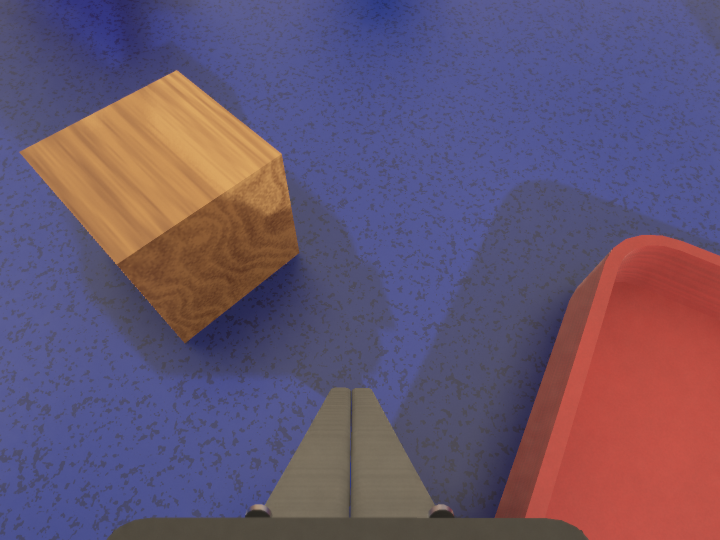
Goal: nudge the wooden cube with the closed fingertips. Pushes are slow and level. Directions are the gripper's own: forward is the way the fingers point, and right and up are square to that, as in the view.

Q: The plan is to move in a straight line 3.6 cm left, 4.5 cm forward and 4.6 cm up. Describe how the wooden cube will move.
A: It slides, and turns counterclockwise by about 20° (seen from above).

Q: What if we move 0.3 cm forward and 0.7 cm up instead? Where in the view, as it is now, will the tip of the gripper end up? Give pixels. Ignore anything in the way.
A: (351, 374)

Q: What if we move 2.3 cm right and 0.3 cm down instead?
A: (417, 405)
